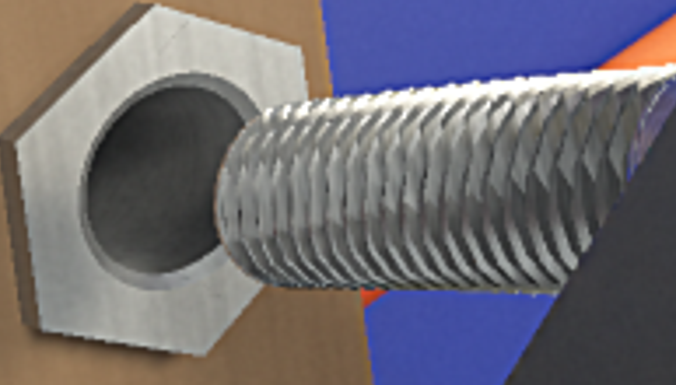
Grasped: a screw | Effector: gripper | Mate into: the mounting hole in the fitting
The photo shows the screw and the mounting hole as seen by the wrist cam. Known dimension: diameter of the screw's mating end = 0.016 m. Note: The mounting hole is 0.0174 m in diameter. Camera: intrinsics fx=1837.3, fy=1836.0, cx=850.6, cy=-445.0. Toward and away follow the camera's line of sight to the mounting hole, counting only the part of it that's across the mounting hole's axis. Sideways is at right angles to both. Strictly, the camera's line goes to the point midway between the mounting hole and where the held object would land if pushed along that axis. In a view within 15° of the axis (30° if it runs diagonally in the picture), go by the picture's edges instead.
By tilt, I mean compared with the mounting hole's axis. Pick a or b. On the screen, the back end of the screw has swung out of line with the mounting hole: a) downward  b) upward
b
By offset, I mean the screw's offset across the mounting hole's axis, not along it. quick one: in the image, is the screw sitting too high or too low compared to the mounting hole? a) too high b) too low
a
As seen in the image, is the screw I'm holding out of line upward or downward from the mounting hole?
upward
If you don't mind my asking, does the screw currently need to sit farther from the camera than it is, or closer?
farther
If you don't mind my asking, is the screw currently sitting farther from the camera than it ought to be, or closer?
closer
